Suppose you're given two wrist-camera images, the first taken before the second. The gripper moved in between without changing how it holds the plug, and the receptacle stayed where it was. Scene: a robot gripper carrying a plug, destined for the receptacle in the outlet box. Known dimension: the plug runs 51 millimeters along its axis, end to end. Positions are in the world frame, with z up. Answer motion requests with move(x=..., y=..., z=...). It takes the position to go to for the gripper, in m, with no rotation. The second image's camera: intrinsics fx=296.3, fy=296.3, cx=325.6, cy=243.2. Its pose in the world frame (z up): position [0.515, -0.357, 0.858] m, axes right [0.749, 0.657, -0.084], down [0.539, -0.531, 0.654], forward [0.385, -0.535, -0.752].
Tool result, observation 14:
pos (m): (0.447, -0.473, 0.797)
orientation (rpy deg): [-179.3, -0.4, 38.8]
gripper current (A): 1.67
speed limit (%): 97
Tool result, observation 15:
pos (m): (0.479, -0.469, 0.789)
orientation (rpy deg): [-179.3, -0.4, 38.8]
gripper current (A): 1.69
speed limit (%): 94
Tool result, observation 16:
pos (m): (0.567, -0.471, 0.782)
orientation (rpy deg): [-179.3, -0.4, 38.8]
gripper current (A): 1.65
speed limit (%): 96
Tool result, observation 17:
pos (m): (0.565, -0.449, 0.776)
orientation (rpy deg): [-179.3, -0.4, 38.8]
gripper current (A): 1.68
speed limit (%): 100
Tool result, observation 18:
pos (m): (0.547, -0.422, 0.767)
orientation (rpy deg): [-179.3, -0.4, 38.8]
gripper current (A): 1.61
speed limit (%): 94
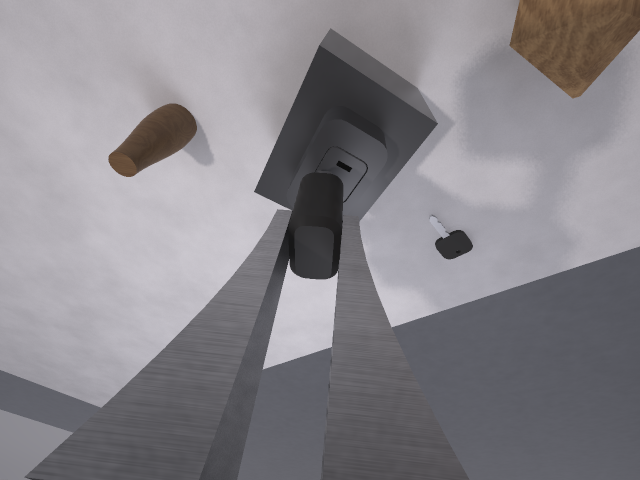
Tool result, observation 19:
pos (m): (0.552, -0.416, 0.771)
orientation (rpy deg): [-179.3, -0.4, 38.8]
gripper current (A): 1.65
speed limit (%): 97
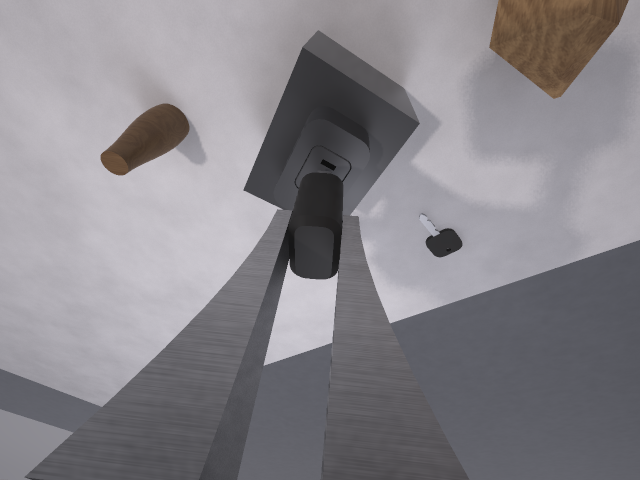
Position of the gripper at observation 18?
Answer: (0.547, -0.422, 0.767)

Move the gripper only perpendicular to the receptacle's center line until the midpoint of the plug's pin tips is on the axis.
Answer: move(x=0.550, y=-0.416, z=0.771)
